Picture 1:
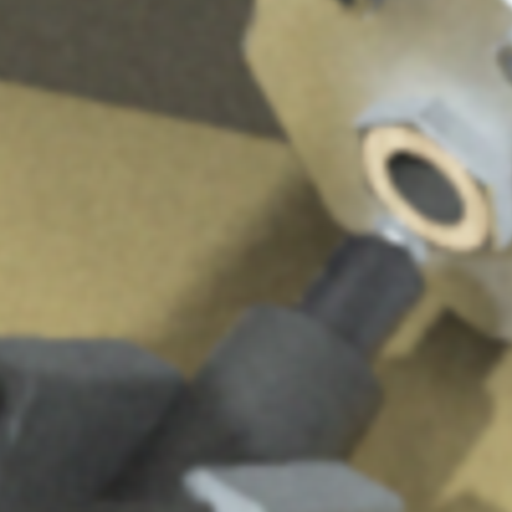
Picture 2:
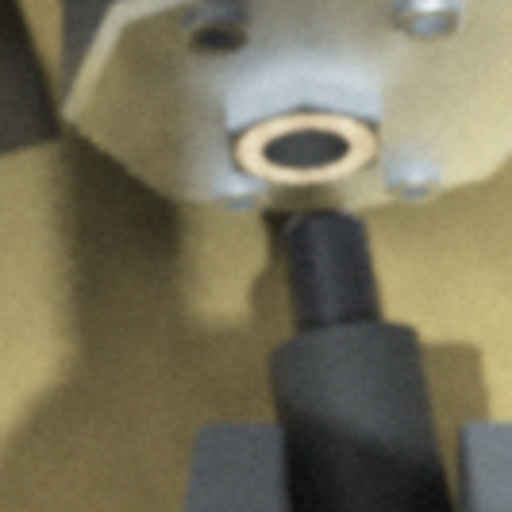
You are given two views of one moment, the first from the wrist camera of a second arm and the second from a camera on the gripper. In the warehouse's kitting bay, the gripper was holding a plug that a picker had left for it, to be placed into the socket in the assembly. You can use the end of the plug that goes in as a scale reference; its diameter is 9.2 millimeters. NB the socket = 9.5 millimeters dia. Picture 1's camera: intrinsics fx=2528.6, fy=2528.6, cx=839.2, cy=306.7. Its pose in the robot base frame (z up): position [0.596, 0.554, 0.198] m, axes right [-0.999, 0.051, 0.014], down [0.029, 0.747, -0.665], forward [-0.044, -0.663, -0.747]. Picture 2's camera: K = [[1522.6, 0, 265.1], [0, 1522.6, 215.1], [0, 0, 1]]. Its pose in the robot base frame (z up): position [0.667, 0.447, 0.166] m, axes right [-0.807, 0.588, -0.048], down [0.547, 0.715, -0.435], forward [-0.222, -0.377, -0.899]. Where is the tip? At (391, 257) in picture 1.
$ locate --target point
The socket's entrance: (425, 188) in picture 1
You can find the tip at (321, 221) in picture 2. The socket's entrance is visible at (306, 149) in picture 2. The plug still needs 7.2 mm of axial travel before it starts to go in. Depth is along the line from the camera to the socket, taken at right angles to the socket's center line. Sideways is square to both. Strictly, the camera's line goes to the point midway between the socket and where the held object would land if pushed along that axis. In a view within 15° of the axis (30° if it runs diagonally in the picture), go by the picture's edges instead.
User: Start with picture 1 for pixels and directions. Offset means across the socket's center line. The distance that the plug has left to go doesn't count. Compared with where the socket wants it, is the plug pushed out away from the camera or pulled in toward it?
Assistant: Pushed out
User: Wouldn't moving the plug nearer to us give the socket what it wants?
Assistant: Yes
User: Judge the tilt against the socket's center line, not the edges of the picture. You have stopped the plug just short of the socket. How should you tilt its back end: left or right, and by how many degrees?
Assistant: Left, 6°
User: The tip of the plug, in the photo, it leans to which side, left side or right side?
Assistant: left
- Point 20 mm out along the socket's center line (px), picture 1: (292, 324)
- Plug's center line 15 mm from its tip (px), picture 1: (304, 373)
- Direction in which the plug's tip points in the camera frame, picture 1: [0.42, -0.71, 0.57]
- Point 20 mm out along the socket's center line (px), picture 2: (318, 328)
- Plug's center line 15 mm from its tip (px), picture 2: (345, 358)
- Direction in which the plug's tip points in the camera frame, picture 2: [-0.14, -0.91, 0.39]
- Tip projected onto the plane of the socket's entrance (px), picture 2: (316, 159)
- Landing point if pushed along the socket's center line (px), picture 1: (437, 210)
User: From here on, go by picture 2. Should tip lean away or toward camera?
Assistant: away
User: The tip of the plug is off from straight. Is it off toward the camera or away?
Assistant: toward
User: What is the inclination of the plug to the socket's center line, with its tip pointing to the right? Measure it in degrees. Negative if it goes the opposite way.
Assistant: -5
